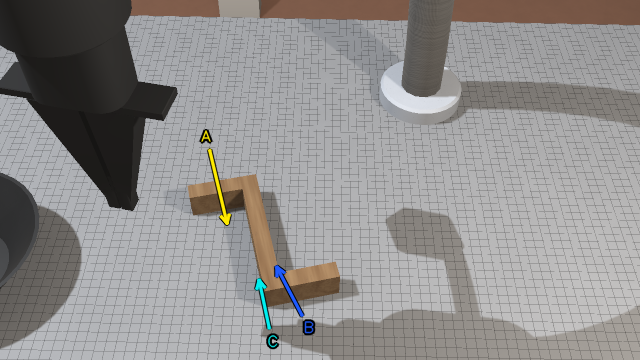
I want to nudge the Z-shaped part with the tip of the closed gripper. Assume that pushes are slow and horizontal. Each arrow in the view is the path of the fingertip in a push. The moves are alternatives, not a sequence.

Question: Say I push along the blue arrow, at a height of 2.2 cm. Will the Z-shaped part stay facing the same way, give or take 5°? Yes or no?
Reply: Yes

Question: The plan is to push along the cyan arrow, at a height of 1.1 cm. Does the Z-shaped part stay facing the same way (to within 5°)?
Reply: Yes.
